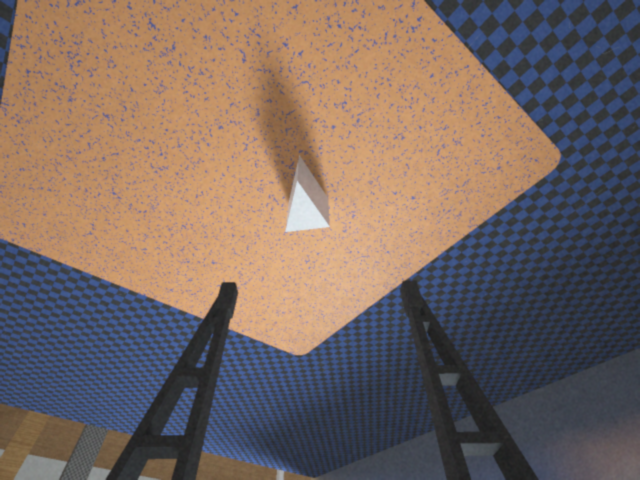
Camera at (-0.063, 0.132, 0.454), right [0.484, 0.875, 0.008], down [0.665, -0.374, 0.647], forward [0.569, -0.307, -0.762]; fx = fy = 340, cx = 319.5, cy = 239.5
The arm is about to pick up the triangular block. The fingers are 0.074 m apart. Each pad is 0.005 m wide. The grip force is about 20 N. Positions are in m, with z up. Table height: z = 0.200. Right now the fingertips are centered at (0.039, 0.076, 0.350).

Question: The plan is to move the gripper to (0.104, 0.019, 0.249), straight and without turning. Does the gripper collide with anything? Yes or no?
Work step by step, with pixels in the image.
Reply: Path of the gripper's tip: (319, 286) to (296, 264)
Height above the table: 0.150 m to 0.049 m
Nothing is in the way.
Answer: No

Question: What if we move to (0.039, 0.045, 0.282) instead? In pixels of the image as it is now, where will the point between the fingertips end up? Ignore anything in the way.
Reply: (275, 222)

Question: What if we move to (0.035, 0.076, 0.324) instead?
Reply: (315, 244)

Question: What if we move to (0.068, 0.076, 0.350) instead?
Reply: (347, 320)

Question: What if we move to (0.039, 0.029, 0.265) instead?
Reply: (258, 216)

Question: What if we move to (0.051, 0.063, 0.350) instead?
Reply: (306, 310)

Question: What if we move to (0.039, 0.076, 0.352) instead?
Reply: (319, 289)

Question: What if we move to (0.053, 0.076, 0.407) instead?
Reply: (339, 433)
